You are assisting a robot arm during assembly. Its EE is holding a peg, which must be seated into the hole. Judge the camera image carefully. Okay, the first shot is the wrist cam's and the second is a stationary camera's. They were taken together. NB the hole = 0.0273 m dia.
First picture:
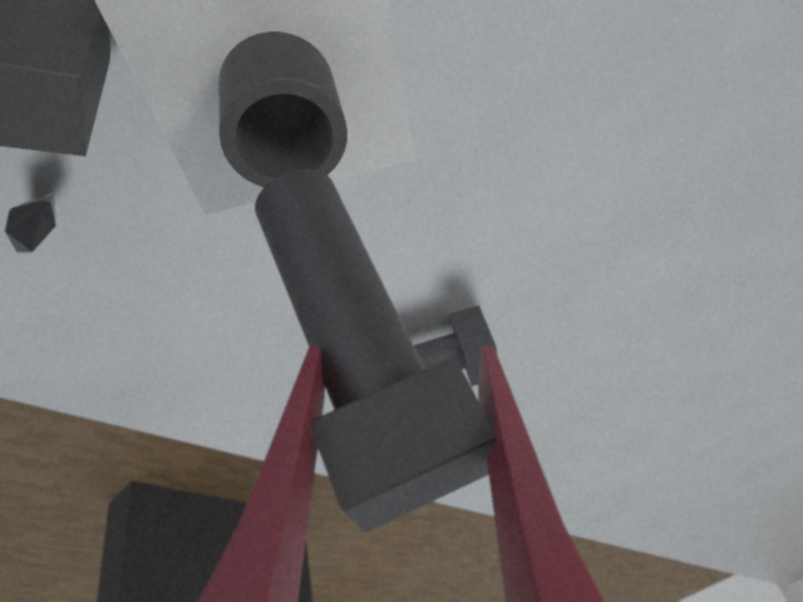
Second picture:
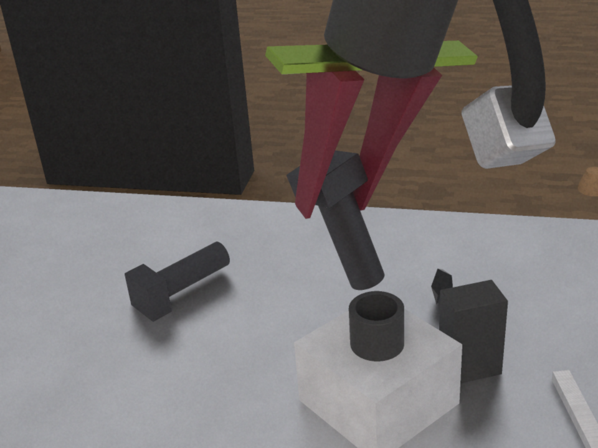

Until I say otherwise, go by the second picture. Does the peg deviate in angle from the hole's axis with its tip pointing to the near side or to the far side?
Near side
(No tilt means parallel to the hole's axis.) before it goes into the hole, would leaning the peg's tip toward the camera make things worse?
yes
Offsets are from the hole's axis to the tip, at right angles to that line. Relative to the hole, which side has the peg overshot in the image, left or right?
Left
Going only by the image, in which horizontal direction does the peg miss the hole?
Leftward
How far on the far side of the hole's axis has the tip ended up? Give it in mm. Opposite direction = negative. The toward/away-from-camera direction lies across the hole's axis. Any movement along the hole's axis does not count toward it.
7
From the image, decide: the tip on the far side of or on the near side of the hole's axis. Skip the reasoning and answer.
Far side
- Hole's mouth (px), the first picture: (285, 138)
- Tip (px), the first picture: (295, 200)
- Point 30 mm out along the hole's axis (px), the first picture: (294, 201)
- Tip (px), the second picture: (367, 279)
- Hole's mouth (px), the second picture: (376, 307)
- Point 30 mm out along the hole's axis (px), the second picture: (375, 269)
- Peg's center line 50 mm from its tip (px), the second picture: (341, 214)
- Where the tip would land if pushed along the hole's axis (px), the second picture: (368, 300)
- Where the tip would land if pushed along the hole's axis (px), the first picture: (290, 166)
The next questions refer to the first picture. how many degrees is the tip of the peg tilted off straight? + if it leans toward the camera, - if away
+13°
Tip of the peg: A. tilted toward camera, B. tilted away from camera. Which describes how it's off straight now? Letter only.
A
